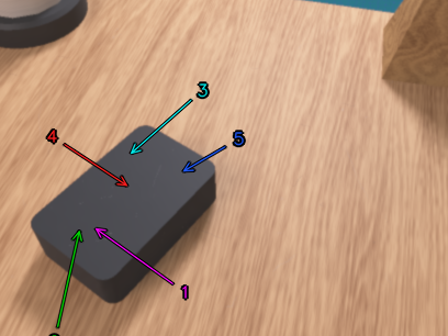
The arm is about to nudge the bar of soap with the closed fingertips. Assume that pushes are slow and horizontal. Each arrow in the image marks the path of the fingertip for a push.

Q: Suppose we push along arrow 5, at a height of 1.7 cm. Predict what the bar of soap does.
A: It slides along with almost no turn.
